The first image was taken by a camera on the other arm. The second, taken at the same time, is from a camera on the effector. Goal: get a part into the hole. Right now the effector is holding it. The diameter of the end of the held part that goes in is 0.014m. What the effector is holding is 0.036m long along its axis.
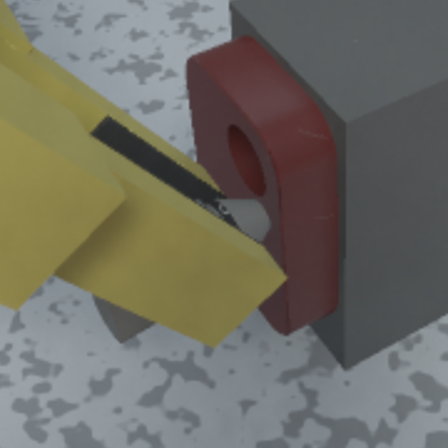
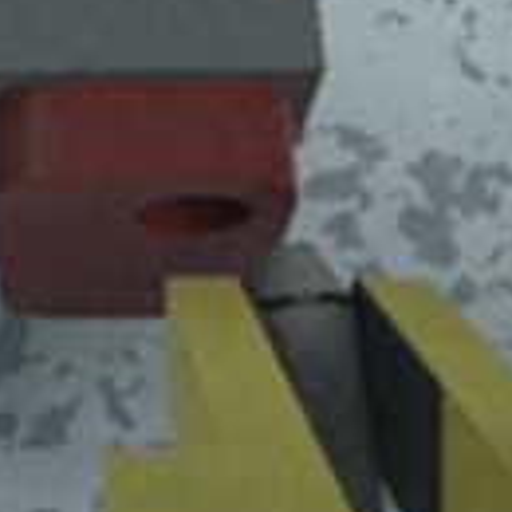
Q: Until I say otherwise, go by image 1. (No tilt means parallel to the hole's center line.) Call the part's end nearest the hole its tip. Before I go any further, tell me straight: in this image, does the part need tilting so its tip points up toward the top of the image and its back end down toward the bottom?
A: No
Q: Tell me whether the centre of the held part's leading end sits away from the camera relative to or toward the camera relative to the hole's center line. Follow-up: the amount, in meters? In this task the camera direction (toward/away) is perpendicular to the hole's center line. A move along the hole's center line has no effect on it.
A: toward, 0.0061 m
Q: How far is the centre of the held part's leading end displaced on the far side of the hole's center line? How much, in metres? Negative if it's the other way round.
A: -0.0061
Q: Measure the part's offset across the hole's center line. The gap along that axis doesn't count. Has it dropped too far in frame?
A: Yes
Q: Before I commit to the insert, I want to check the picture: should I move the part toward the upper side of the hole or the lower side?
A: Move it toward the upper side in the picture.
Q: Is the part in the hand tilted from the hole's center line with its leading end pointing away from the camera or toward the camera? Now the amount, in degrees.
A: away, 2 deg
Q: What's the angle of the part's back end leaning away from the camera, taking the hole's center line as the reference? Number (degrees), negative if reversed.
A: -2
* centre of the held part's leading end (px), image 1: [261, 214]
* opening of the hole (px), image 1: [246, 160]
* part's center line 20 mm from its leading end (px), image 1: [174, 262]
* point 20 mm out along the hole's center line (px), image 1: [157, 199]
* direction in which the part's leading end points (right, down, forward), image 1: [0.78, -0.44, 0.44]
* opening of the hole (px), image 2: [194, 215]
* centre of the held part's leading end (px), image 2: [287, 248]
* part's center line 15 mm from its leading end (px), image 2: [306, 366]
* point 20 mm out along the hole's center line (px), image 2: [203, 372]
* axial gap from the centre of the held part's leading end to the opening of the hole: 0.0037 m
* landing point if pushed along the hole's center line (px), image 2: [285, 221]
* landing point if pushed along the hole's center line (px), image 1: [277, 206]
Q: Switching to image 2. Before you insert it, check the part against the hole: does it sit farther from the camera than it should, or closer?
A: Farther
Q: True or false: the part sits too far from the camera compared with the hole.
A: True
